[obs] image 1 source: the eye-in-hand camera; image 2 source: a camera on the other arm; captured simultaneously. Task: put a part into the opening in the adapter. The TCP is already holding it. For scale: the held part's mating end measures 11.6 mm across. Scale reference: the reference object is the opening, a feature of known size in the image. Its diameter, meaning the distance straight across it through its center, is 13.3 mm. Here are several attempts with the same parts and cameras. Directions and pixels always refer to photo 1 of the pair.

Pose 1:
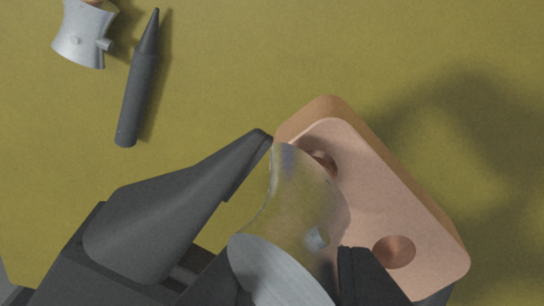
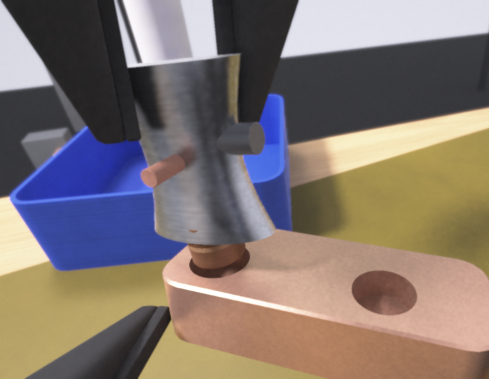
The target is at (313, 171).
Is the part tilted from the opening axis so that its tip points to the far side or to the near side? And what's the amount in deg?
far side, 4 deg
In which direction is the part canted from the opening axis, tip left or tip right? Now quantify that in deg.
right, 6 deg
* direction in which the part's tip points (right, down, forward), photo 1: [0.12, -0.29, 0.95]

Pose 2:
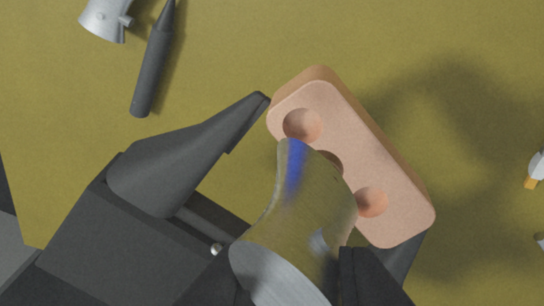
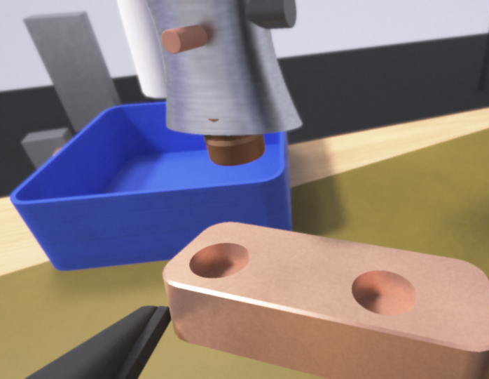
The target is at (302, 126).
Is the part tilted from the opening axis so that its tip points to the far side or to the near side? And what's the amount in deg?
near side, 1 deg
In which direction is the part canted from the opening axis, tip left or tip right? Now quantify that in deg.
right, 7 deg
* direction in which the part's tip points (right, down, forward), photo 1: [0.17, -0.36, 0.92]

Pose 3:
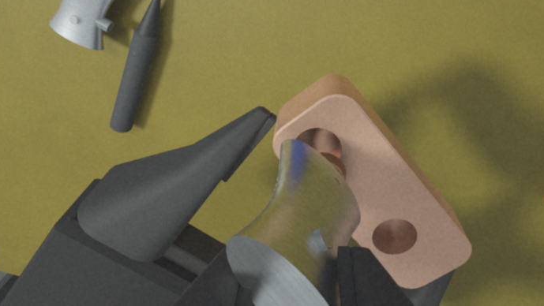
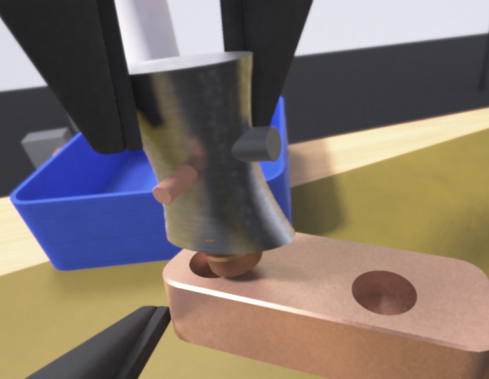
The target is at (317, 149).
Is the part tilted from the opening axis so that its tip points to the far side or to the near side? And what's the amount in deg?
far side, 2 deg
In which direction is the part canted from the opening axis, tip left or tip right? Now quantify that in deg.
right, 11 deg
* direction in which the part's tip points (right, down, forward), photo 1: [0.20, -0.34, 0.92]

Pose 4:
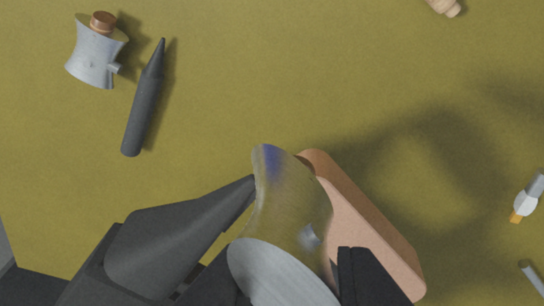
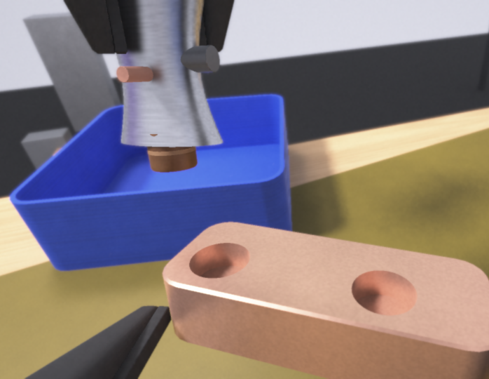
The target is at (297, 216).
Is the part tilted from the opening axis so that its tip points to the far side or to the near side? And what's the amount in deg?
far side, 7 deg
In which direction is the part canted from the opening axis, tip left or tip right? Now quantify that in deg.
left, 1 deg
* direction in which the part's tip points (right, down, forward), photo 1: [-0.02, -0.30, 0.95]

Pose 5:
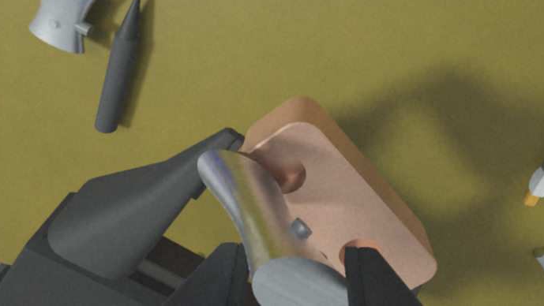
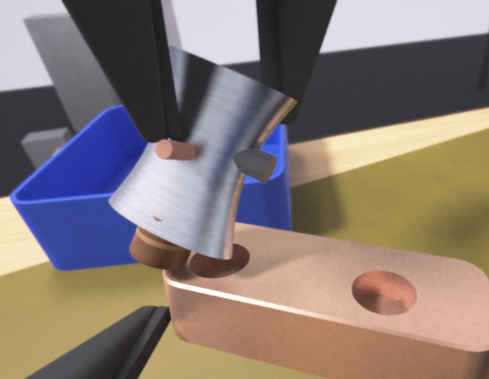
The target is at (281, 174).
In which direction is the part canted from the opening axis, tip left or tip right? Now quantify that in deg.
left, 28 deg
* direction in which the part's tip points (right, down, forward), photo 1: [-0.47, -0.36, 0.81]

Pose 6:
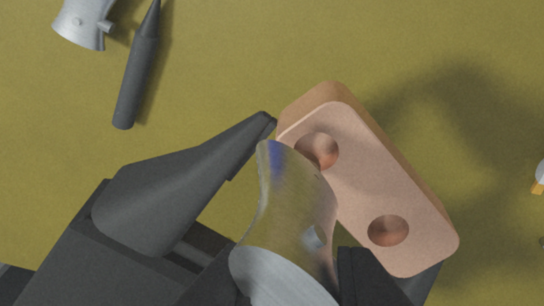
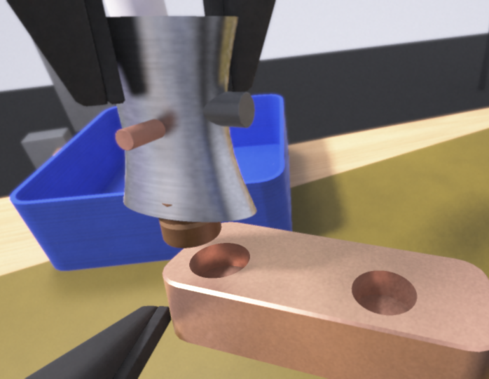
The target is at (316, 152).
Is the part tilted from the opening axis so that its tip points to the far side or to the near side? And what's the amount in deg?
far side, 1 deg
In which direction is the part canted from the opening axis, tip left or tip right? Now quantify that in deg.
right, 1 deg
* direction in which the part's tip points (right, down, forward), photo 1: [0.01, -0.36, 0.93]
